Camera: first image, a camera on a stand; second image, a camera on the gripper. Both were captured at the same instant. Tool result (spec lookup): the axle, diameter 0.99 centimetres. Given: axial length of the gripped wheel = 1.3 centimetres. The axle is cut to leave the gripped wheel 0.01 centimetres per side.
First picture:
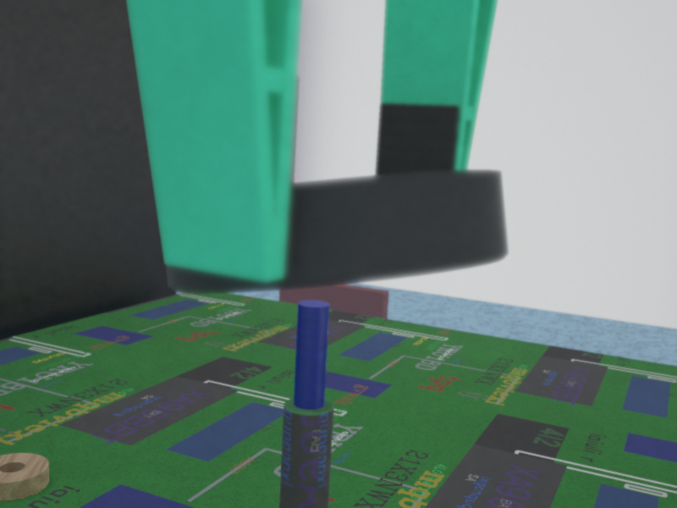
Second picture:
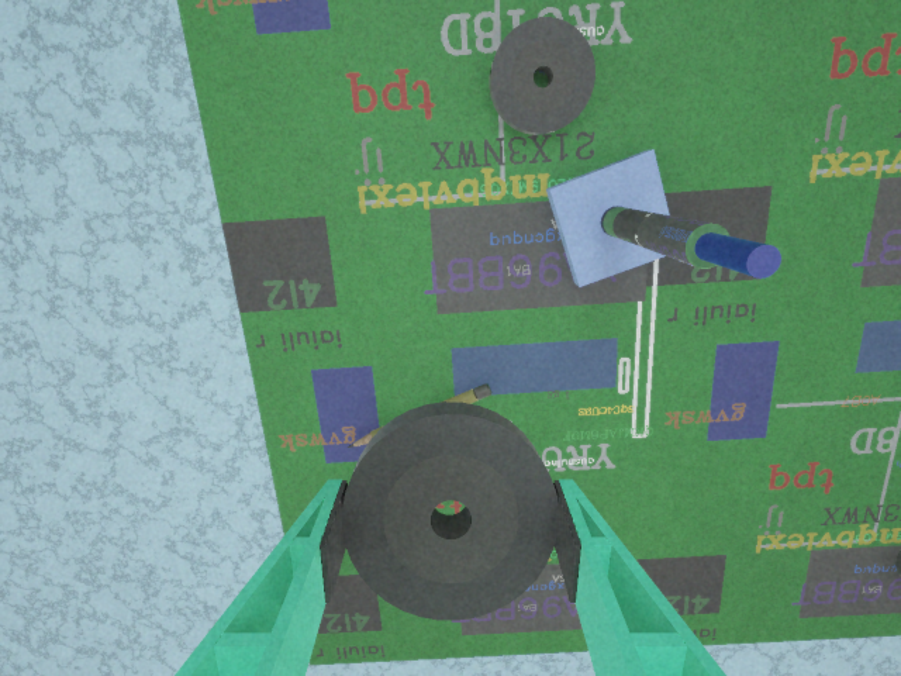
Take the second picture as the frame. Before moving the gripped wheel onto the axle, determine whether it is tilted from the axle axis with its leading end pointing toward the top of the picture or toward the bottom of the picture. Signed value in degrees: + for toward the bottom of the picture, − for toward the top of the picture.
+11
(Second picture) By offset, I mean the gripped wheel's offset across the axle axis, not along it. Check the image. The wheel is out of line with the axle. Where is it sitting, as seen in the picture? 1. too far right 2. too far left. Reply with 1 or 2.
2
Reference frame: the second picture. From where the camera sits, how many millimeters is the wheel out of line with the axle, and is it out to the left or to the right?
91 mm, to the left
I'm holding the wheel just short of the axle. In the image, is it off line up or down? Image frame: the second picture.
down
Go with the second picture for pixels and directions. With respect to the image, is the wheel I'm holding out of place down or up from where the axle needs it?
down
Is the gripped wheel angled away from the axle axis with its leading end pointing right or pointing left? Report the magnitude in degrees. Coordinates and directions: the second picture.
left, 2°
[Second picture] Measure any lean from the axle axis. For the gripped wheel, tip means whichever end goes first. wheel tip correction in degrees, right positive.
2
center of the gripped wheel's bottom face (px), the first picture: (339, 271)
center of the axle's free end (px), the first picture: (313, 303)
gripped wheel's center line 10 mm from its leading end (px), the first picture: (332, 209)
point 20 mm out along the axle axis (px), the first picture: (317, 240)
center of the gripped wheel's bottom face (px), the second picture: (449, 497)
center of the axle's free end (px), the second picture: (763, 261)
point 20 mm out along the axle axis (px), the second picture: (810, 274)
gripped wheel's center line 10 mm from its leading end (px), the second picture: (450, 514)
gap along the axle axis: 0.030 m
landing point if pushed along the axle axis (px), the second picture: (449, 441)
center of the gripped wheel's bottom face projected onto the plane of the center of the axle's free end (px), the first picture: (329, 449)
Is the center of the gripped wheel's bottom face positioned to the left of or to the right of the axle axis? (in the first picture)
right
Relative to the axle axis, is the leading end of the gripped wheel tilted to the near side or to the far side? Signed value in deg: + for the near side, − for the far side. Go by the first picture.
+7
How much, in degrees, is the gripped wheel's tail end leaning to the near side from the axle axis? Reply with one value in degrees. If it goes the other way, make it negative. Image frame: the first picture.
-7
